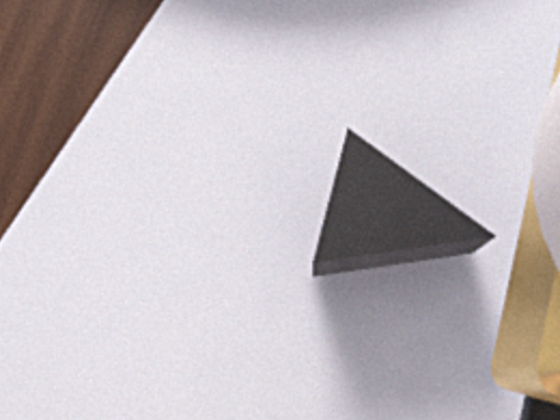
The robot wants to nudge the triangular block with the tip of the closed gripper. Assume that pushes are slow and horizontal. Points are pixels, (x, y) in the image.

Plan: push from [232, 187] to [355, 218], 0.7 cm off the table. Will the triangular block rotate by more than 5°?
No.
